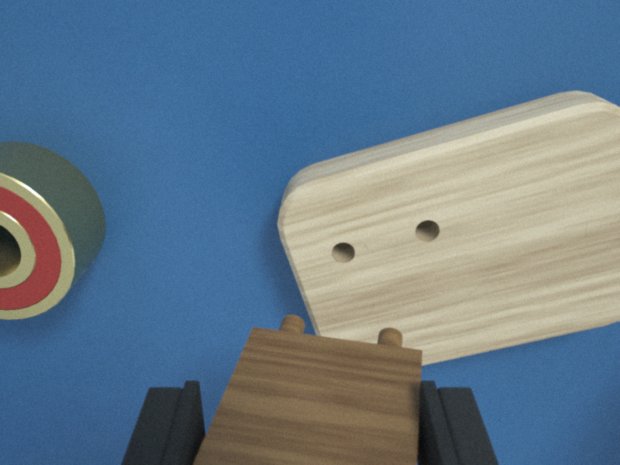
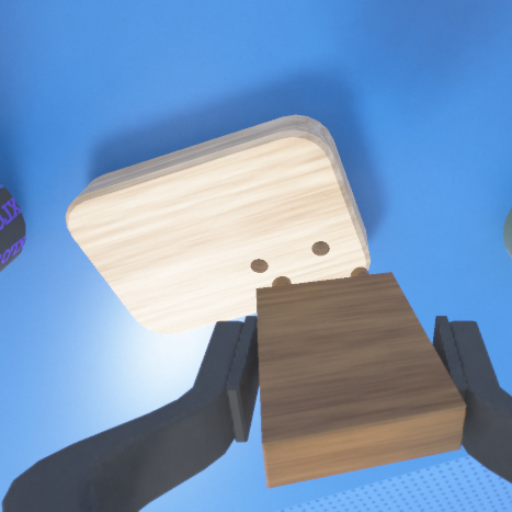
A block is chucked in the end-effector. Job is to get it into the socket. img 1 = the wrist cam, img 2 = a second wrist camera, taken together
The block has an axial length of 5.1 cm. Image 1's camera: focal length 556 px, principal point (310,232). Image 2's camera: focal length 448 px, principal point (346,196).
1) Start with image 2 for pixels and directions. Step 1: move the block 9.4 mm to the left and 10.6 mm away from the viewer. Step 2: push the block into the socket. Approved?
No. Tilt the block's rear end 9° to the left and 8° away from the viewer, pivoting on its tip. Roll it 18° anticlockwise, as seen from its rear end. Then make that move, and push it straight in.
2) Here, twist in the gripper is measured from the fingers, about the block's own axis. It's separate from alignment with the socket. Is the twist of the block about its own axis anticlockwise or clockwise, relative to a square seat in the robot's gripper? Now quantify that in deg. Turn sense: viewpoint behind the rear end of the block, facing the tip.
0°
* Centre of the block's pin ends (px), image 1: (341,328)
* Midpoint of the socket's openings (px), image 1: (384,242)
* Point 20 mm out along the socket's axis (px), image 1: (392,284)
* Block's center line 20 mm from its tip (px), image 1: (324,400)
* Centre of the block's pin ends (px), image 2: (321,278)
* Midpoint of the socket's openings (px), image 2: (289,257)
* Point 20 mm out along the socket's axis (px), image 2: (284,301)
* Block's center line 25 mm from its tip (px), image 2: (338,341)
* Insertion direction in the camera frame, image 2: [-0.04, -0.49, 0.87]
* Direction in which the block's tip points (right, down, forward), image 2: [-0.20, -0.38, 0.90]
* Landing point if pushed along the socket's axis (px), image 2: (321,231)
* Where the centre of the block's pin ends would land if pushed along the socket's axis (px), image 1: (340,276)
